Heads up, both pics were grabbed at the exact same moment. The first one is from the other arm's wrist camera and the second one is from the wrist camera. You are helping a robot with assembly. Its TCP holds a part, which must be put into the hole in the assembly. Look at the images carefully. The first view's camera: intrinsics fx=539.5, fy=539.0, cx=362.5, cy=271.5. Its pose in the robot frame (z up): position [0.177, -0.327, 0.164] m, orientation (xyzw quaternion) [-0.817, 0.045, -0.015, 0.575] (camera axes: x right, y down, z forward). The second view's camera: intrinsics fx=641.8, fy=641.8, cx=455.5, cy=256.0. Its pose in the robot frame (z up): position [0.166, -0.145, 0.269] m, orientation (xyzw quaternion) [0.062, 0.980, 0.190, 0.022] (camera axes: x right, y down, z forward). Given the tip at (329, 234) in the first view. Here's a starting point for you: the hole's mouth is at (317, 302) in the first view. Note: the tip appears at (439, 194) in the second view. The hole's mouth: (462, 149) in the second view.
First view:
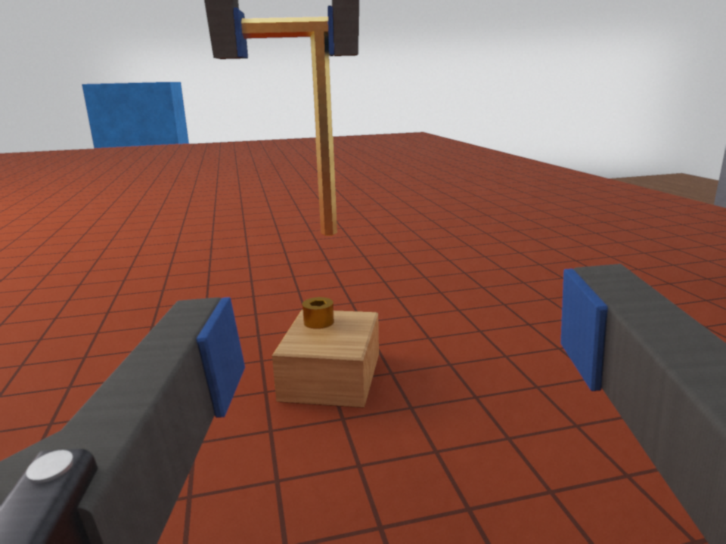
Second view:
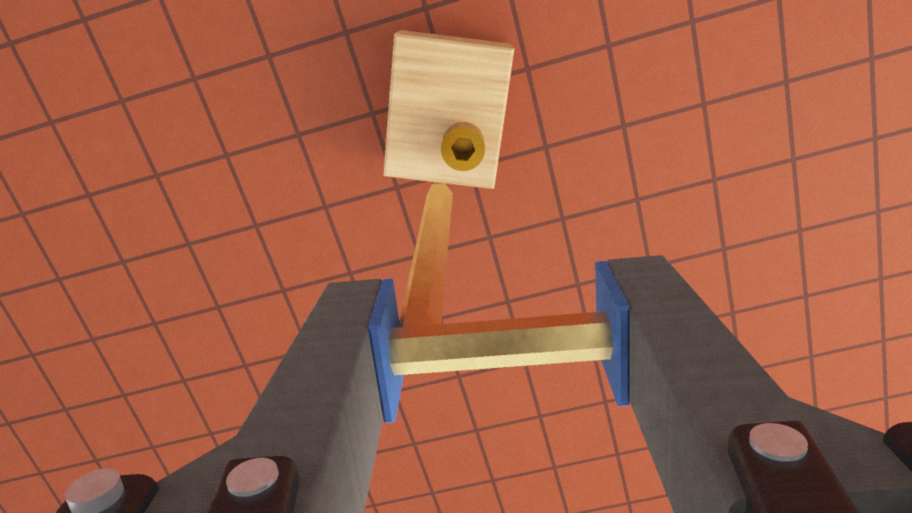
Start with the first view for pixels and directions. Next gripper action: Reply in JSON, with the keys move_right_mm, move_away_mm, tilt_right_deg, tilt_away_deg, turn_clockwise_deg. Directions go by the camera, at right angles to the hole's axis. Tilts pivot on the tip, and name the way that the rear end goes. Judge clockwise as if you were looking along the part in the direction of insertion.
{"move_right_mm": -6.7, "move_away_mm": -4.8, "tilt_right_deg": 0, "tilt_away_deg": 0, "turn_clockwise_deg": 12}
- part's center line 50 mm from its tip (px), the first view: (323, 116)
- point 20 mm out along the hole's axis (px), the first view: (315, 261)
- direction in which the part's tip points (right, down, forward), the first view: [0.03, 0.94, 0.34]
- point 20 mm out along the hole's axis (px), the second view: (462, 165)
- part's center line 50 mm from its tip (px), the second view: (428, 264)
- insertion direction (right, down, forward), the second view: [0.02, -0.38, 0.93]
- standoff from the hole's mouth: 30.8 mm
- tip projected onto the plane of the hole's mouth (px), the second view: (443, 166)
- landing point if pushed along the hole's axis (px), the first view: (332, 298)
